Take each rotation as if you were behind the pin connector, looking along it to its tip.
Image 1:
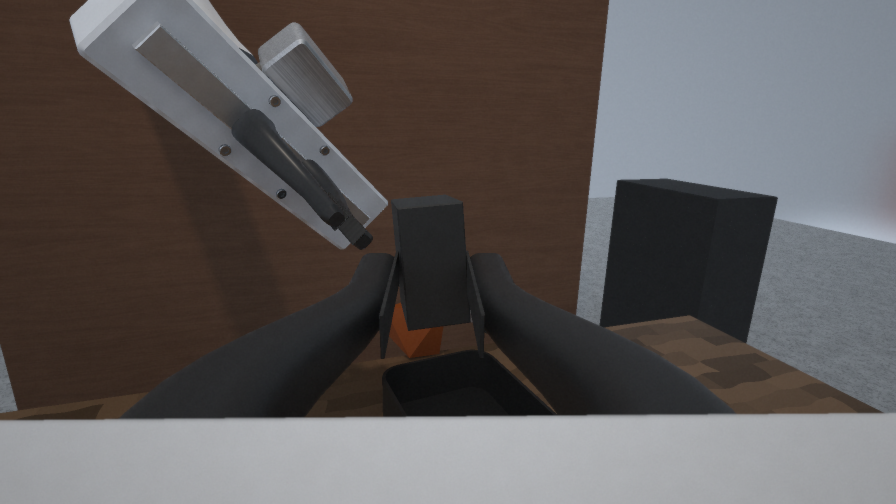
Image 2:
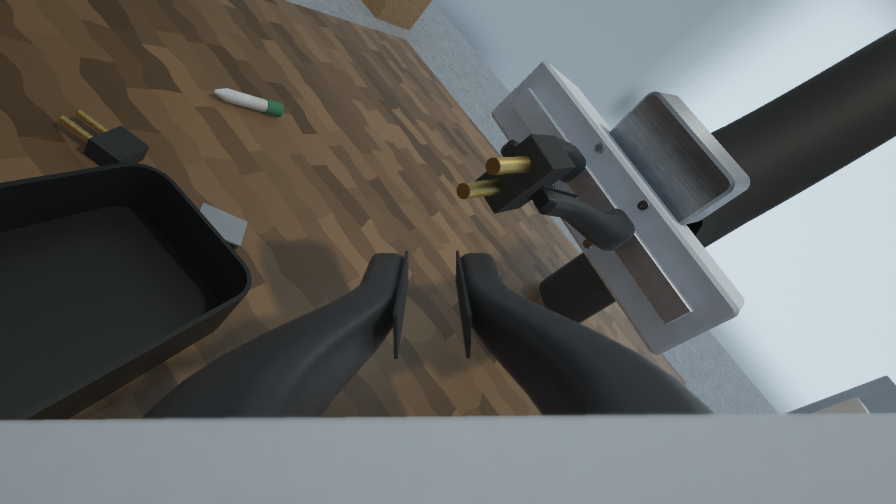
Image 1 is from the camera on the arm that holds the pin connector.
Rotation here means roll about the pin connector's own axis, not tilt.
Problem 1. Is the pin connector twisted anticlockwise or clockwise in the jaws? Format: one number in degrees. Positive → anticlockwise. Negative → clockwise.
+5
